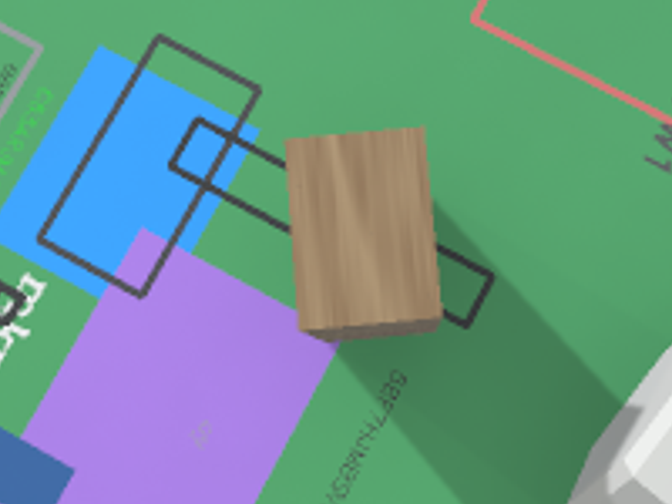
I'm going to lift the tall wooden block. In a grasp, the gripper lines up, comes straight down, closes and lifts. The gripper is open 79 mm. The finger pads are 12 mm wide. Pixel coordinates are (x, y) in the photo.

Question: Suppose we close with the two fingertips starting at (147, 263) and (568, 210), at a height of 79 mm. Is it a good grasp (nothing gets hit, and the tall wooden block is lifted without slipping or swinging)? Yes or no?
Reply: Yes
